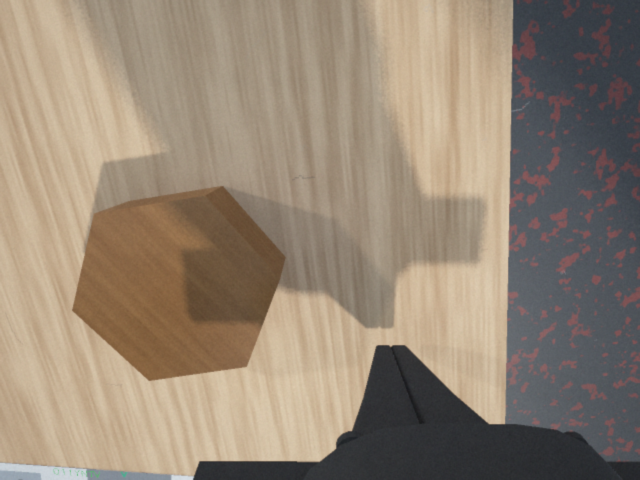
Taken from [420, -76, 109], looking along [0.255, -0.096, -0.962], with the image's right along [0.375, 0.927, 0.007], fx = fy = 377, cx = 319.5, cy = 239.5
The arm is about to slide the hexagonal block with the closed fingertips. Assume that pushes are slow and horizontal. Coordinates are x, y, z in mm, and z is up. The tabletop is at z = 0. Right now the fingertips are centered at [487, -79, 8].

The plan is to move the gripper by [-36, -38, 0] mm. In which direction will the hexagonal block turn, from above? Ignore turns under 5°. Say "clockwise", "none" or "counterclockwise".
none
